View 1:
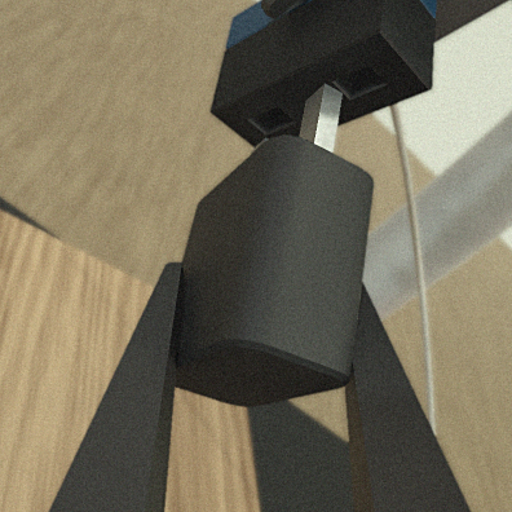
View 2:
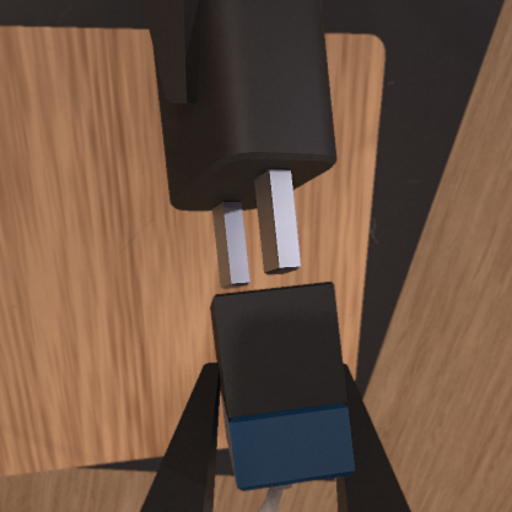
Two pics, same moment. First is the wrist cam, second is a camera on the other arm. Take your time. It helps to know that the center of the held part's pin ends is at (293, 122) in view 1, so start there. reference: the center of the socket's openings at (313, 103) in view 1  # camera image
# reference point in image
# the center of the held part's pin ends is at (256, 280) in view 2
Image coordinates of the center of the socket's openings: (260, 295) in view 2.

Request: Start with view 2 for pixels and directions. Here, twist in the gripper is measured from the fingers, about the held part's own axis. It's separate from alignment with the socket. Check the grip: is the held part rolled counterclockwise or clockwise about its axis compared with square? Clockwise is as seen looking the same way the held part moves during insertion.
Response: clockwise
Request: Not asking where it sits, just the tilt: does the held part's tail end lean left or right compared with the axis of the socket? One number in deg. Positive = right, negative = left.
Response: 0.9
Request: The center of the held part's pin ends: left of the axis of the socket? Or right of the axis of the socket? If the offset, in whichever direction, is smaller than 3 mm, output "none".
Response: none
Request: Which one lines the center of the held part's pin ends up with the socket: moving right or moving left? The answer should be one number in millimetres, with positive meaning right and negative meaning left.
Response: 0.4
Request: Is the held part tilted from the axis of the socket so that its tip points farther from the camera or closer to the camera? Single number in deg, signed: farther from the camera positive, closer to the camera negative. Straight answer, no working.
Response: -1.4
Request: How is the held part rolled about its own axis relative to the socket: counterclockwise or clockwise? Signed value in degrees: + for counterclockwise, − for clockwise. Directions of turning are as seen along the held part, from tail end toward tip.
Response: 18.8
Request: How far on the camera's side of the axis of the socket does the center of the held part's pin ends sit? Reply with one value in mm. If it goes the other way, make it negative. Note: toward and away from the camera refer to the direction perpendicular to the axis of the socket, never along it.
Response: -4.5
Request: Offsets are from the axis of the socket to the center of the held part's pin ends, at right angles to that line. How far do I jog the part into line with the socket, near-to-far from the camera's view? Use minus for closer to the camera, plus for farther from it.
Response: -4.5 mm
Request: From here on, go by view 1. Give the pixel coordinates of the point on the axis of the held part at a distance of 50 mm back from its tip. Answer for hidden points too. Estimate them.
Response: (245, 358)
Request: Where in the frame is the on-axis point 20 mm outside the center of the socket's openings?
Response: (300, 187)
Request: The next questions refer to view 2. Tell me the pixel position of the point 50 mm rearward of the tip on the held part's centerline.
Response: (228, 12)
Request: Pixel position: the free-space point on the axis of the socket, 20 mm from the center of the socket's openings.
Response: (247, 184)
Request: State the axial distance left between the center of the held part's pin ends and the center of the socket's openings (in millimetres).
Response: 3.1 mm
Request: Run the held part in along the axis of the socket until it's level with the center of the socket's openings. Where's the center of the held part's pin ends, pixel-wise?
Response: (258, 296)
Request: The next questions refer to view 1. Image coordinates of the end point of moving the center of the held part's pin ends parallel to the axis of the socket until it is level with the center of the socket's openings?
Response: (295, 110)
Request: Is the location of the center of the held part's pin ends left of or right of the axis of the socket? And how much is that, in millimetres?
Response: left, 3.3 mm
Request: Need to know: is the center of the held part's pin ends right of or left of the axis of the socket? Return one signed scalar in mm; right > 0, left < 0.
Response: -3.3
